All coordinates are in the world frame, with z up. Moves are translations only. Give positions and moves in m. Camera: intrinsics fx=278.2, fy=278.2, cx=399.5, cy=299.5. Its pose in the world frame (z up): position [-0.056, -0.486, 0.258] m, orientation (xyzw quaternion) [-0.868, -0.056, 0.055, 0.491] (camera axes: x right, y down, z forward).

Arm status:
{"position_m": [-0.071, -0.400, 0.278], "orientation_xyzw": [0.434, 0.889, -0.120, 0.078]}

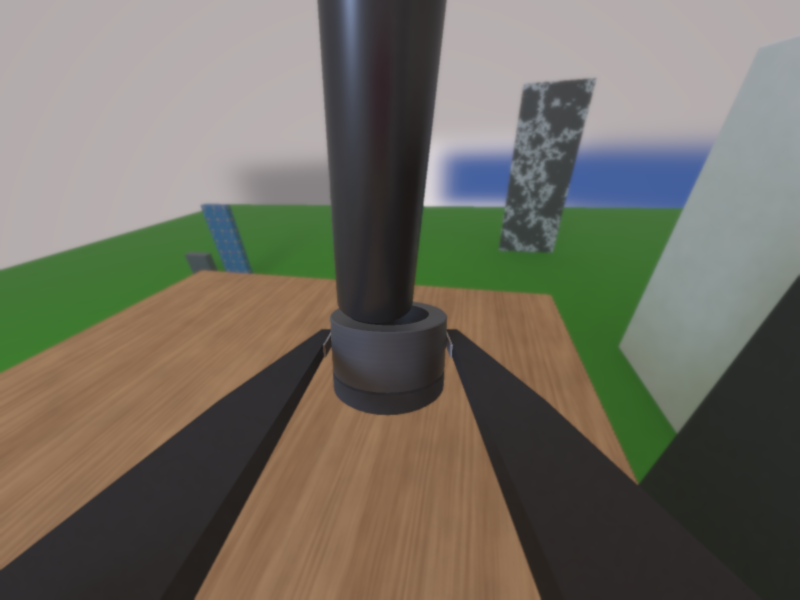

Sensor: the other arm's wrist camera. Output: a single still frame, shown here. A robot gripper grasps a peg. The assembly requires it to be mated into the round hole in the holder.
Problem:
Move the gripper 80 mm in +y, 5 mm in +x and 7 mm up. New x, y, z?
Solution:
[-0.066, -0.320, 0.285]
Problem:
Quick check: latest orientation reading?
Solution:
[0.434, 0.889, -0.120, 0.078]
